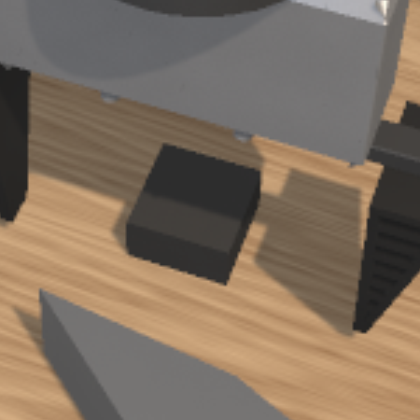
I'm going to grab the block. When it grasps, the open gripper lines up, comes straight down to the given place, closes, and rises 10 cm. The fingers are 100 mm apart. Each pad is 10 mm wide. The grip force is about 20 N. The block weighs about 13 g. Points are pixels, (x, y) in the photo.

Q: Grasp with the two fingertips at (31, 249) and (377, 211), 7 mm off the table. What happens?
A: It's held firmly, and lifts cleanly.
